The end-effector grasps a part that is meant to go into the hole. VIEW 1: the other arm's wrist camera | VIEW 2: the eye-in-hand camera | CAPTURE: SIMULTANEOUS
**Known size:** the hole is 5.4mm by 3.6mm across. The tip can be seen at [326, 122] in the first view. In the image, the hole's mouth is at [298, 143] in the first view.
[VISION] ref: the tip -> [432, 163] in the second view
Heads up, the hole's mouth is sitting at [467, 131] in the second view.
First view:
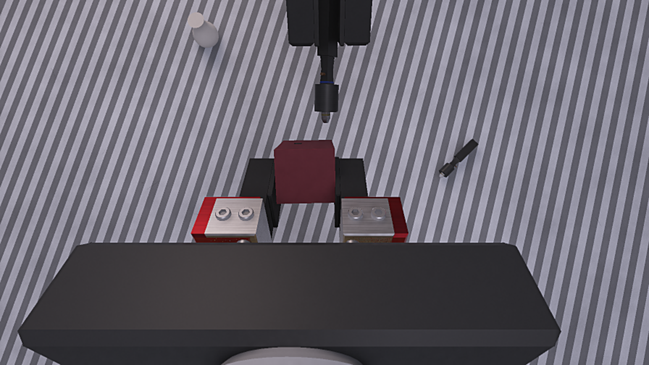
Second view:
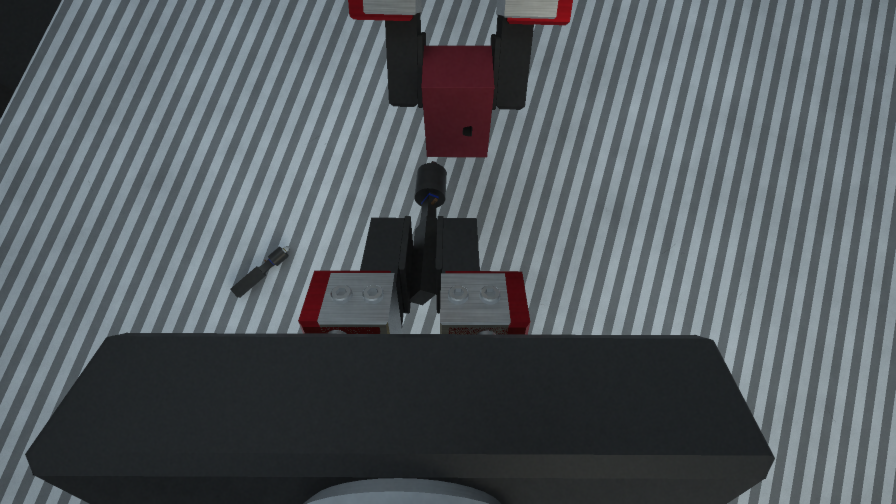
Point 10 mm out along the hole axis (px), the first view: [297, 121]
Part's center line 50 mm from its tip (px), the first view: [328, 6]
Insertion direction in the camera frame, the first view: [0.01, 0.97, 0.25]
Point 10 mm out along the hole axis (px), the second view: [467, 151]
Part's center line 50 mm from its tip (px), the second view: [423, 275]
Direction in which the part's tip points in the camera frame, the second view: [0.04, -0.85, 0.53]
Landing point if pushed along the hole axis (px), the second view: [433, 146]
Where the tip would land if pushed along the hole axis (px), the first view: [326, 141]
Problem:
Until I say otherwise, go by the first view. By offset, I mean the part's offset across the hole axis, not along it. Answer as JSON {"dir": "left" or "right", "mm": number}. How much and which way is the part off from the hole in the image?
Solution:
{"dir": "right", "mm": 13.5}
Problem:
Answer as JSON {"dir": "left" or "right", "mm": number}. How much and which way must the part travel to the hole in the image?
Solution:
{"dir": "left", "mm": 13.5}
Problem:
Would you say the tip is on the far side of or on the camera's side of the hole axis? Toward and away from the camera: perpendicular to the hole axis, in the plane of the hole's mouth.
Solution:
Far side
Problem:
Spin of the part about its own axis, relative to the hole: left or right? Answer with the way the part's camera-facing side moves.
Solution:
Left
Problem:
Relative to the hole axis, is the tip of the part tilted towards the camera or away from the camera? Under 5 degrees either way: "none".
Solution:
none
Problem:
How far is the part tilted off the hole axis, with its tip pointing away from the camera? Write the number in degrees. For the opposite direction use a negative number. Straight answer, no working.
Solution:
3
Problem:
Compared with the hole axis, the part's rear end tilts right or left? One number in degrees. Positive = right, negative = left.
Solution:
2
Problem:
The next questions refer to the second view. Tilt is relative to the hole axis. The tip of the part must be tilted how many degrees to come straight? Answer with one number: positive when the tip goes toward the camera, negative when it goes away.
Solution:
+2°
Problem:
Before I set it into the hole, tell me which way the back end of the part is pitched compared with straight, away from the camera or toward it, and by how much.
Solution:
Toward the camera by 2°
